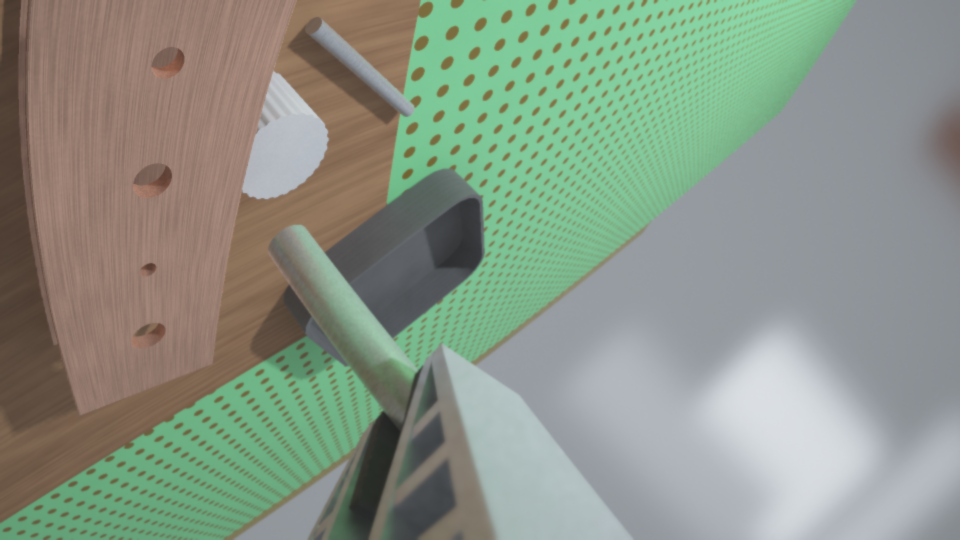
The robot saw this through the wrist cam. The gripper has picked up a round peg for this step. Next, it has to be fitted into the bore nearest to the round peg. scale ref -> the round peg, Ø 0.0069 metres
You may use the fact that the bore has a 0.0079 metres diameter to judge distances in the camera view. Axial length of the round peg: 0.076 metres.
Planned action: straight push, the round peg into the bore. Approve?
Yes. It's lined up and straight, so guide it straight in.

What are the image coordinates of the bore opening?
[168, 63]

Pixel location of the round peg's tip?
[287, 242]

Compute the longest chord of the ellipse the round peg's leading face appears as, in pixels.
45 px

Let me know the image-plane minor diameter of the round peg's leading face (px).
25 px

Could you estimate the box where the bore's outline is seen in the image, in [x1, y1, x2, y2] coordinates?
[151, 47, 184, 78]

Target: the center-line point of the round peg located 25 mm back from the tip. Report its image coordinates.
[383, 369]

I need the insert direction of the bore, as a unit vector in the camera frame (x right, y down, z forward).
[-0.65, -0.70, 0.30]

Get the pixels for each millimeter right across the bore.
4.5

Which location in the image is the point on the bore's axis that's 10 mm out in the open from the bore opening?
[181, 84]

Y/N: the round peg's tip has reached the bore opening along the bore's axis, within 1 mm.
No

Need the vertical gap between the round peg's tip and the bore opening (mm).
59.0 mm

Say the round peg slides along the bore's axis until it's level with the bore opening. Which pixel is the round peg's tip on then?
[169, 61]
